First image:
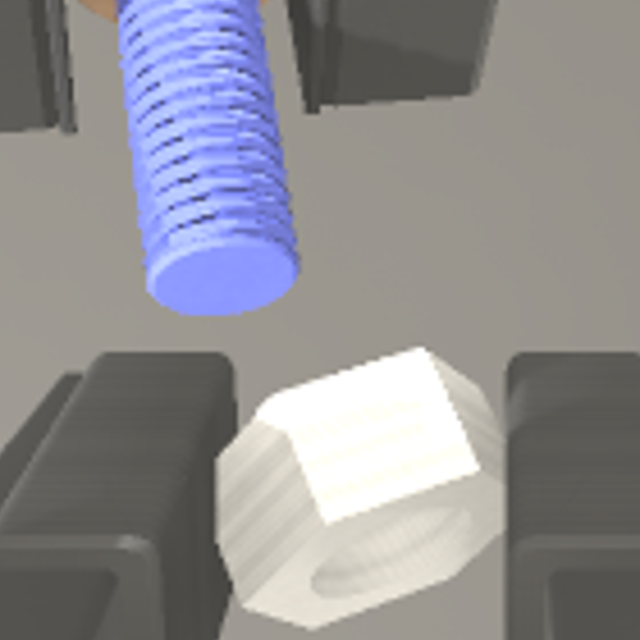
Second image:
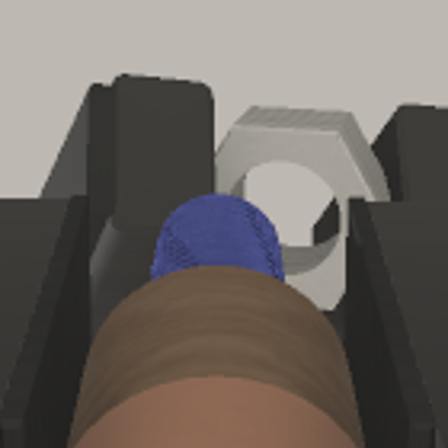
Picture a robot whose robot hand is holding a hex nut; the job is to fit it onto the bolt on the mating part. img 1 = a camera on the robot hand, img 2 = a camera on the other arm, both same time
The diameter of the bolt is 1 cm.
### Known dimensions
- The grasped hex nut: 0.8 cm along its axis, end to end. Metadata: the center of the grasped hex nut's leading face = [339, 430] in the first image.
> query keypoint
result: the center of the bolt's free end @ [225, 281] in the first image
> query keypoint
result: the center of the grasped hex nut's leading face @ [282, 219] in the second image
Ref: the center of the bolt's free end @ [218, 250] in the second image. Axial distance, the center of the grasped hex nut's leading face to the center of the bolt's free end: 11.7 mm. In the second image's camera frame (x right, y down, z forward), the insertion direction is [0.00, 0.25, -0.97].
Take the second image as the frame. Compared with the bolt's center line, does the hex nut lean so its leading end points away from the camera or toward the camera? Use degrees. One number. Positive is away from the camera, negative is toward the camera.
-3
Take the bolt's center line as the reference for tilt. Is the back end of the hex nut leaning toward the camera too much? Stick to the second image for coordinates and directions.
No
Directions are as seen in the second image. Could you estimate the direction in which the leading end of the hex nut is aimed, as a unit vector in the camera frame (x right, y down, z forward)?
[-0.22, 0.22, -0.95]
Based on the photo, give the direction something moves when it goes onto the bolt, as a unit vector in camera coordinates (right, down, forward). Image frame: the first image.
[-0.19, -0.85, 0.49]
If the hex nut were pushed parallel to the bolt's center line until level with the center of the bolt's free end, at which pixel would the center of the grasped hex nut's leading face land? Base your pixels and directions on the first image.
[312, 263]
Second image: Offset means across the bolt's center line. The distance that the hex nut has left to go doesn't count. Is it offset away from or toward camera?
Away
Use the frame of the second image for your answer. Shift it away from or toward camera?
Toward
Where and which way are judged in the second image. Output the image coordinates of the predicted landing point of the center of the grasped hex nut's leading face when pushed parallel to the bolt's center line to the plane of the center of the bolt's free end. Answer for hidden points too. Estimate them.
[288, 265]
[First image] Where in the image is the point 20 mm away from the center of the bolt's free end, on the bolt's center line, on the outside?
[265, 578]
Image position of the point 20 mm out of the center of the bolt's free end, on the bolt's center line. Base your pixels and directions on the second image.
[218, 178]
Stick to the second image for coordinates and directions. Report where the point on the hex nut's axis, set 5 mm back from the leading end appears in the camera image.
[292, 203]
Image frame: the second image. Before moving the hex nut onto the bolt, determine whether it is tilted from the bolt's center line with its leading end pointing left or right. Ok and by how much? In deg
Left, 12°
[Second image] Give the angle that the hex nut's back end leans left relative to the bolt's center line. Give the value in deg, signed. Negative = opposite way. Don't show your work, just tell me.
-12
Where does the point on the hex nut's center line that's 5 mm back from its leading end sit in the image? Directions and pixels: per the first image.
[370, 501]
